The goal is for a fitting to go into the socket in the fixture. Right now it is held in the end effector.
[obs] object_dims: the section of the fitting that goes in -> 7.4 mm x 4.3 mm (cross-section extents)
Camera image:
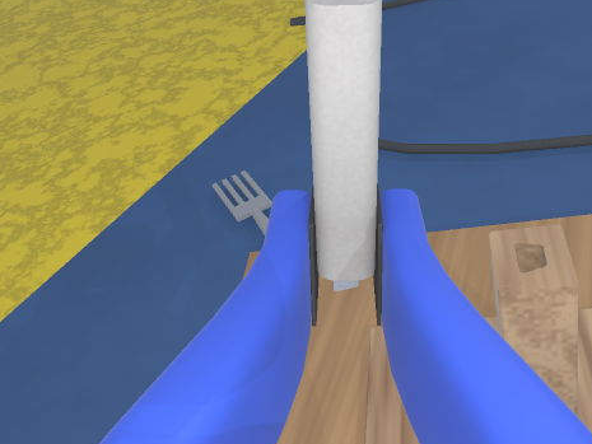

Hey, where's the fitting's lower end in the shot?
(346, 275)
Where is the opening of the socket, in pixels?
(530, 256)
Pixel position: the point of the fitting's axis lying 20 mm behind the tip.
(345, 181)
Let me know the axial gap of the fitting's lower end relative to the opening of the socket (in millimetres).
6
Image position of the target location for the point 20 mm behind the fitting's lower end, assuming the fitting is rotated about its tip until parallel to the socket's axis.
(320, 177)
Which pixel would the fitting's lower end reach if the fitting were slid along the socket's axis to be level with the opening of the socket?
(352, 301)
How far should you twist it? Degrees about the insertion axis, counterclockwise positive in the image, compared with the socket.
-4
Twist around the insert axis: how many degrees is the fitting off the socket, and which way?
4°, counterclockwise
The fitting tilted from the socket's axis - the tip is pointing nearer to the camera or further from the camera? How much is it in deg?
4 degrees further
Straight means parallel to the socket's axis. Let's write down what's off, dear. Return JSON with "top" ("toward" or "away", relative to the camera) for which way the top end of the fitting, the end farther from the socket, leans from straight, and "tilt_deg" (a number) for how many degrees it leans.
{"top": "toward", "tilt_deg": 4}
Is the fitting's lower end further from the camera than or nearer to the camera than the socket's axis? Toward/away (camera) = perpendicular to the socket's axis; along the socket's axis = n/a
nearer
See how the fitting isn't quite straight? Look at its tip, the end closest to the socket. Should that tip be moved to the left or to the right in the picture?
Right
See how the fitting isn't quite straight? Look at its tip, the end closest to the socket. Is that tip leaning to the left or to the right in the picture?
Left
